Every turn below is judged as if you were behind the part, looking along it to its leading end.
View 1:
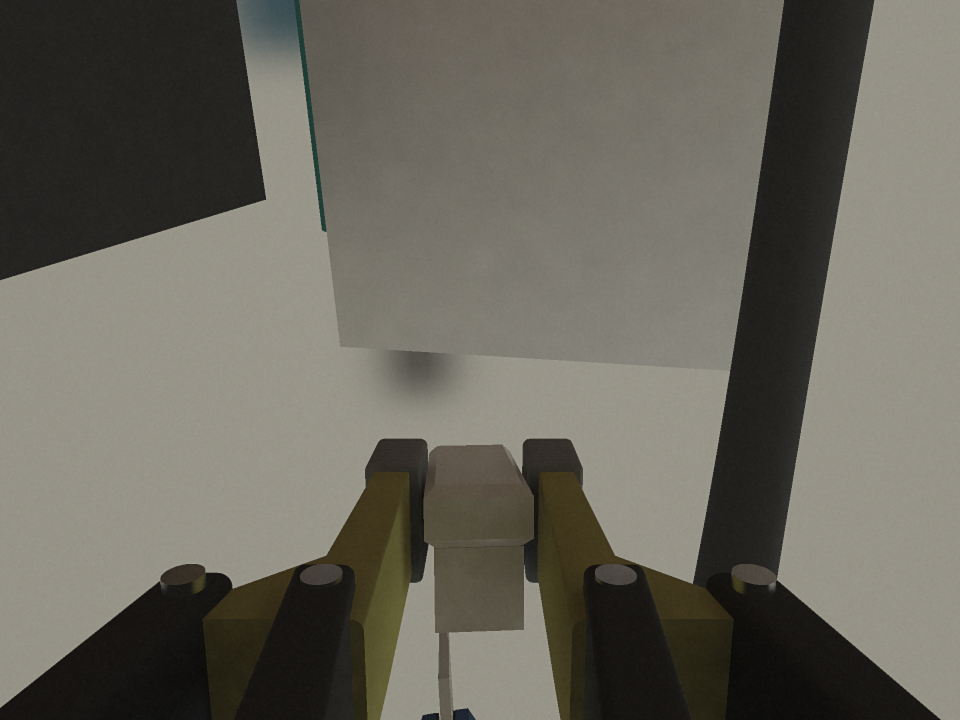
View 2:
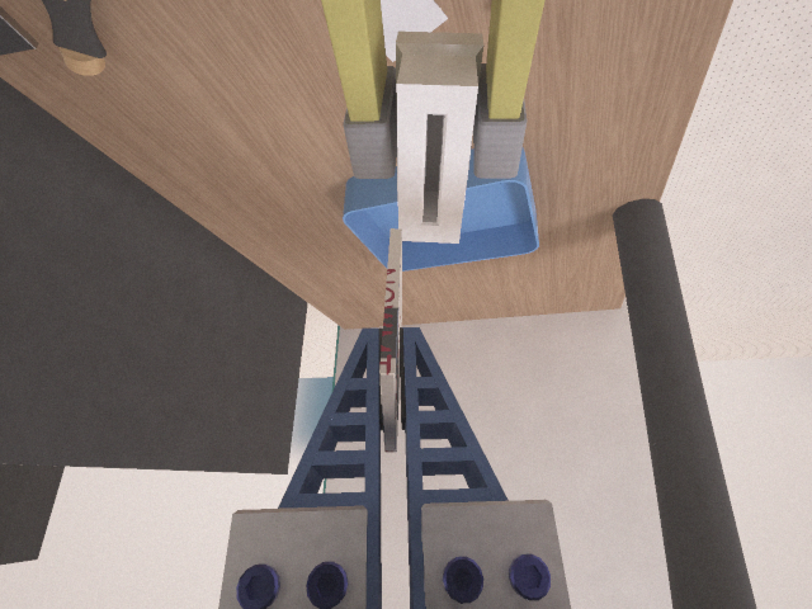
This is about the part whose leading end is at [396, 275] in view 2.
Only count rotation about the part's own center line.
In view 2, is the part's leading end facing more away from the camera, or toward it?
away
